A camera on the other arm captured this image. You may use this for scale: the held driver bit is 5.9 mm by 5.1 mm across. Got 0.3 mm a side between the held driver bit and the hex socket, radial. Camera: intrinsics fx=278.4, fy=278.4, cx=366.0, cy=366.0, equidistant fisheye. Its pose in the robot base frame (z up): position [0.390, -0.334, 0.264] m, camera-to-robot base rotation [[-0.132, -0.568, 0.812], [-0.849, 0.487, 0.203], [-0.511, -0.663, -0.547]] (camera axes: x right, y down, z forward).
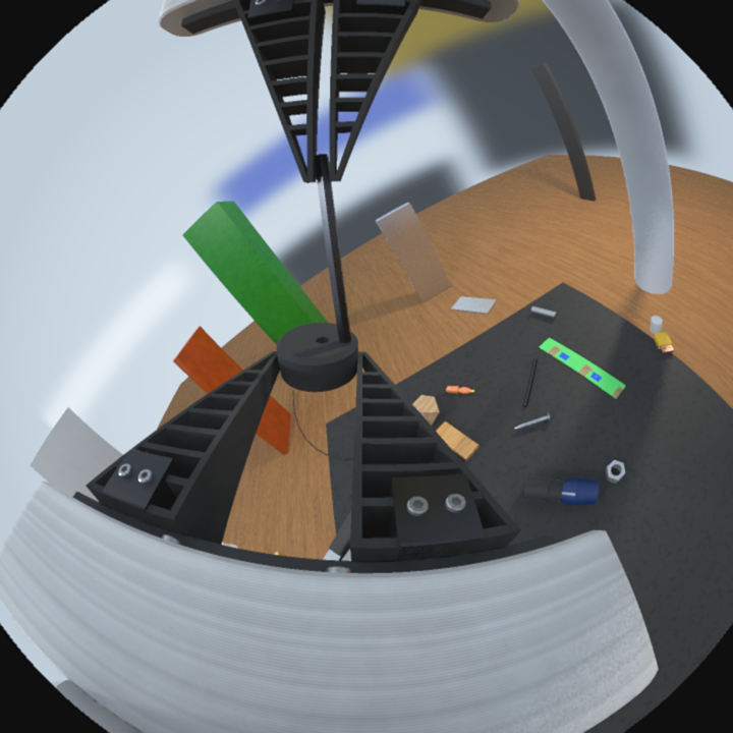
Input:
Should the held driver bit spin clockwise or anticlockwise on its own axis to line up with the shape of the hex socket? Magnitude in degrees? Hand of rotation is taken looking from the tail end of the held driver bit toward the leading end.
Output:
Can't tell exactly from this view: probably between 21 degrees clockwise and 14 degrees anticlockwise. A closer look or another angle would help.
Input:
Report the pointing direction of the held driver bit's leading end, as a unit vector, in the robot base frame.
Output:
[-0.15, 0.43, -0.89]
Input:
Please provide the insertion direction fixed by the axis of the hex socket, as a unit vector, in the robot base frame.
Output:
[-0.01, 0.54, -0.84]
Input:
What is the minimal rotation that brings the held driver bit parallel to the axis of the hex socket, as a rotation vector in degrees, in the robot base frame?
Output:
[6, -7, -4]
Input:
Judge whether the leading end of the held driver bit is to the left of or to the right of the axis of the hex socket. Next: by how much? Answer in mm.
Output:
Right, 10.2 mm
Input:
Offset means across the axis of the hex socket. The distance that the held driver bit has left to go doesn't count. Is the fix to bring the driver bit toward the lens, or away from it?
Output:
Away from the lens, 2.8 mm.
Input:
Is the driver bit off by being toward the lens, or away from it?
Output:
Toward the lens, 2.8 mm.
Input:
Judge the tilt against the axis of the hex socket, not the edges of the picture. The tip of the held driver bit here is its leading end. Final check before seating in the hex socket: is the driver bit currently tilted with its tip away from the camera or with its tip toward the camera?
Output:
It is tilted with its tip 8° toward the camera.
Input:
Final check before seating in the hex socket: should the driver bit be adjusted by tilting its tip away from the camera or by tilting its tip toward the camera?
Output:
It should be adjusted by tilting its tip 8° away from the camera.
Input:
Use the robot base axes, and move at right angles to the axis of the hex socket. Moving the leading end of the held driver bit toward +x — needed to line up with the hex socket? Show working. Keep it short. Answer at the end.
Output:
Move to the right ≈ -10.2 mm, along [-0.01, -0.84, -0.54]
Move away from the viewer ≈ 2.8 mm, along [1.00, 0.00, -0.01]
x: -10.2 × -0.01 + 2.8 × 1.0 = 2.9 mm
Answer: Yes
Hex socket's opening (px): [322, 340]
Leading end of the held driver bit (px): [345, 340]
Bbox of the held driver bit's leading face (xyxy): [339, 338, 351, 343]
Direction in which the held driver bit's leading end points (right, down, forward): [0.11, 0.89, 0.45]
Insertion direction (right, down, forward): [-0.02, 0.83, 0.56]
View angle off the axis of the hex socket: 61 degrees
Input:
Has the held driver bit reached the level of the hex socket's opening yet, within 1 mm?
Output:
Yes
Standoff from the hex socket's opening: 0.6 mm
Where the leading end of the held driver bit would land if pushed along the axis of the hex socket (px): [345, 342]
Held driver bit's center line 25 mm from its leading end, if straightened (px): [344, 286]
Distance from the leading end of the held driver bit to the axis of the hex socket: 10.6 mm
